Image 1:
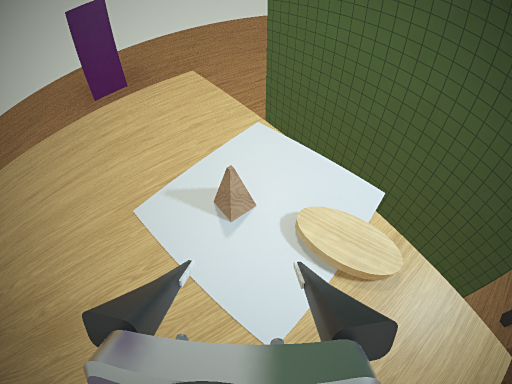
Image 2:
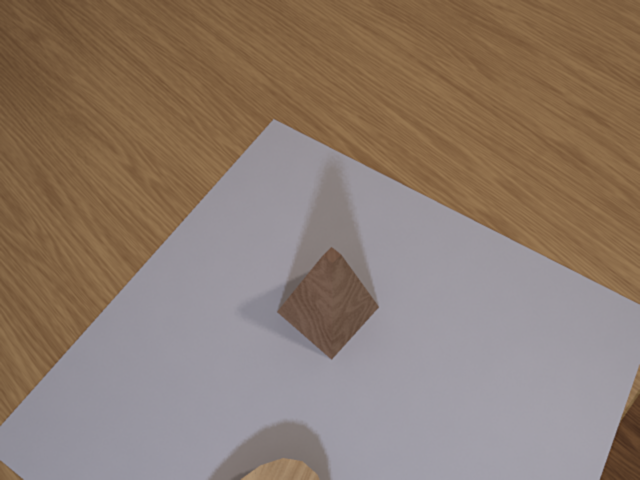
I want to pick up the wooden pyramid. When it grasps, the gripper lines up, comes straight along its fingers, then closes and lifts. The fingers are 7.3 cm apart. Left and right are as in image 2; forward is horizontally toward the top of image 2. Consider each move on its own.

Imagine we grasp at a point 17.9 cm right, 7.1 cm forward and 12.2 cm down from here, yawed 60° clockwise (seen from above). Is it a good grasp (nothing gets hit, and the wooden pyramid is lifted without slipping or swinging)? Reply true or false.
false

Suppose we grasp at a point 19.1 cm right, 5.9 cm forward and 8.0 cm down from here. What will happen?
The fingers miss it, and close on air.

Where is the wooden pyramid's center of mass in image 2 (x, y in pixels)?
(329, 295)

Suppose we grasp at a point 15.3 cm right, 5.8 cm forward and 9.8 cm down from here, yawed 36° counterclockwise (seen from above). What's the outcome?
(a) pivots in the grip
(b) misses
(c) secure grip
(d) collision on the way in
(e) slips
c

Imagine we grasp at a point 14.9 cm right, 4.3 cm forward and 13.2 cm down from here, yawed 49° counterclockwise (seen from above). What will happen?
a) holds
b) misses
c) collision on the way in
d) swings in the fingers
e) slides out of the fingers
a

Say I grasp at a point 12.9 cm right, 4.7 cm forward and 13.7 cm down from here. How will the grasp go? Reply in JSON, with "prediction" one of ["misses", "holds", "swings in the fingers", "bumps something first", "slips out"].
{"prediction": "slips out"}
